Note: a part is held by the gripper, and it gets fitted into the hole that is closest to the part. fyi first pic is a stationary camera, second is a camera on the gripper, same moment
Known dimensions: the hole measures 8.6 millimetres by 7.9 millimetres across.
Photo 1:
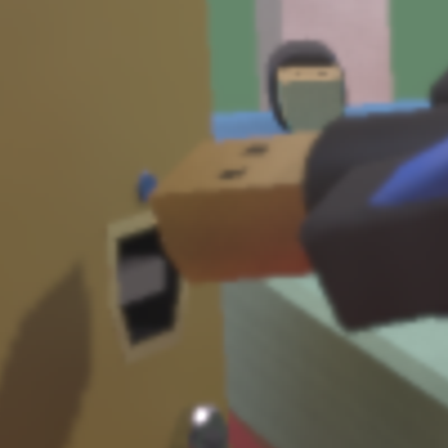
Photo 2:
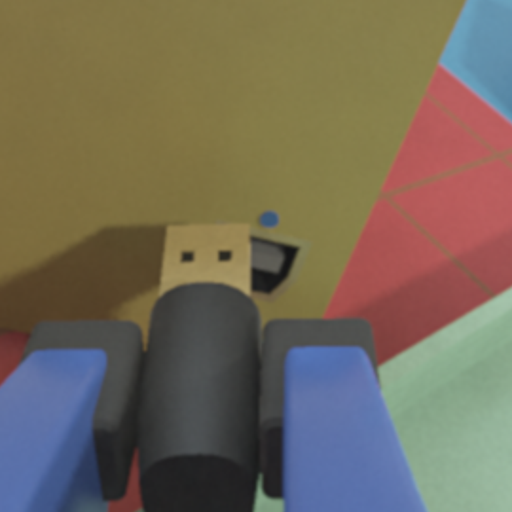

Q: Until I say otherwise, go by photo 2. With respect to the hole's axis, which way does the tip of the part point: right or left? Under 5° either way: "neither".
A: neither
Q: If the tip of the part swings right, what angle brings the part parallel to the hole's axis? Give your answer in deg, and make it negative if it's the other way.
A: 0.8
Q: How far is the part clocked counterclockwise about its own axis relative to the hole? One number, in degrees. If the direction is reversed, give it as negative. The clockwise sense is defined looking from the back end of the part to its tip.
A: 17.3
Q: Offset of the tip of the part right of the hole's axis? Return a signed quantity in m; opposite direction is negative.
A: -0.005
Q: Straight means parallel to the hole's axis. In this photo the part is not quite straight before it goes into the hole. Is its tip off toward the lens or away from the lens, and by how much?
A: Away from the lens, 6.5°
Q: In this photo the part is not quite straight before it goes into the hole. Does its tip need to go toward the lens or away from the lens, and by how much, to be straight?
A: Toward the lens, 6.5°
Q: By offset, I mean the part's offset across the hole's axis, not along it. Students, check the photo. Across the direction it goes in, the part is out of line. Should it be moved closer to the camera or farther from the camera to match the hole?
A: Farther
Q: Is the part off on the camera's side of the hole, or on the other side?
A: the camera's side
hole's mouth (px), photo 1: (149, 282)
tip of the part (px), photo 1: (187, 217)
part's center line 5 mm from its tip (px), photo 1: (251, 212)
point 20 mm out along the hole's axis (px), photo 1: (404, 299)
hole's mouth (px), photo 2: (253, 264)
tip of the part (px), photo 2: (210, 254)
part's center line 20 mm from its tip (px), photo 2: (203, 386)
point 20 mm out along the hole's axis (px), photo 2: (249, 400)
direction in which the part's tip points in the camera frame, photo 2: [-0.03, -0.67, 0.74]
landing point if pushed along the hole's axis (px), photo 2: (213, 210)
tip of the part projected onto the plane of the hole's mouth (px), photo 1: (100, 212)
